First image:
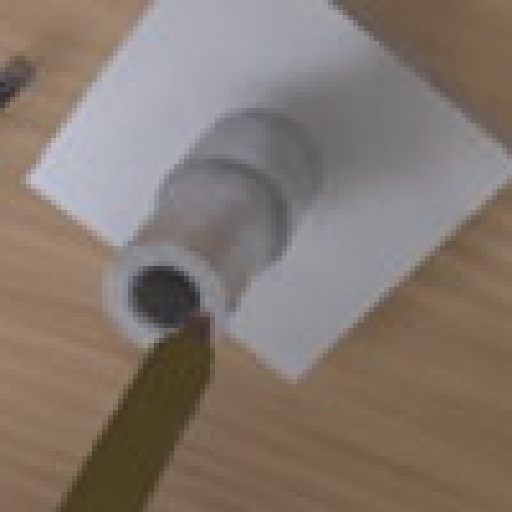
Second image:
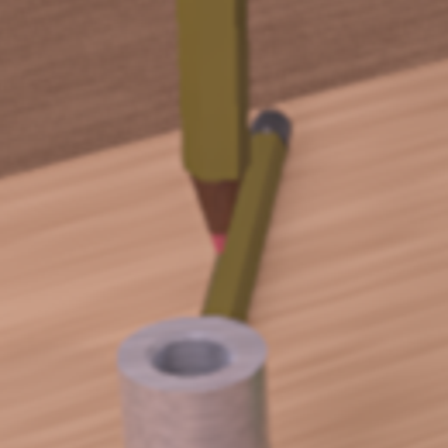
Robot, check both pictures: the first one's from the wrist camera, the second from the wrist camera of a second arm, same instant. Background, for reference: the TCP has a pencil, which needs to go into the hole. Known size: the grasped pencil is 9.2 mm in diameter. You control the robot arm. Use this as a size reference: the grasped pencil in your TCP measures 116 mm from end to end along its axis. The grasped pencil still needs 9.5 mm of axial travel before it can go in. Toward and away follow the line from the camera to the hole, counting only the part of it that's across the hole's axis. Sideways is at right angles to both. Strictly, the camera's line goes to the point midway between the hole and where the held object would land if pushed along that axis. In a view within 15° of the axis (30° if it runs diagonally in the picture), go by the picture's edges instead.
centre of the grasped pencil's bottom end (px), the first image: x=210, y=312
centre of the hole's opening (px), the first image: x=164, y=300
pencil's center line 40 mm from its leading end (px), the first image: x=118, y=478
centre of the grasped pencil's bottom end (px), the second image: x=219, y=252
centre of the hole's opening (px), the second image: x=191, y=353
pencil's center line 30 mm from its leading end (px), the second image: x=213, y=42
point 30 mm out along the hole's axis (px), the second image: x=178, y=146
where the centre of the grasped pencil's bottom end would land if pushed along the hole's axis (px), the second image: x=222, y=314
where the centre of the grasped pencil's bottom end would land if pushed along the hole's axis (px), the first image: x=229, y=282
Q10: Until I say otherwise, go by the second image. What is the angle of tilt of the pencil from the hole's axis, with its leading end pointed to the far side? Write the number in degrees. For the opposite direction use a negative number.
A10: 0
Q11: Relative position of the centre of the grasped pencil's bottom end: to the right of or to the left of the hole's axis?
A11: right
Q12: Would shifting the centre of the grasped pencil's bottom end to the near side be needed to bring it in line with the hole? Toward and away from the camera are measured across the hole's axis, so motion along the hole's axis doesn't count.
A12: yes
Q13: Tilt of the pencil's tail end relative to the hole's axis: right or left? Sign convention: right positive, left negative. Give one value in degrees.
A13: 1
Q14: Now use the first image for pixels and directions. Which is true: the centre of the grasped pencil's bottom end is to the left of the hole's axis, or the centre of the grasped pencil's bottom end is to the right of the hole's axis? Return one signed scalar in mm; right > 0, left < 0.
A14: 6.6
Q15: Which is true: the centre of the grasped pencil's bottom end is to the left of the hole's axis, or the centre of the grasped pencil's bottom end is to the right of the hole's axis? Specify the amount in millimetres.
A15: right, 6.6 mm
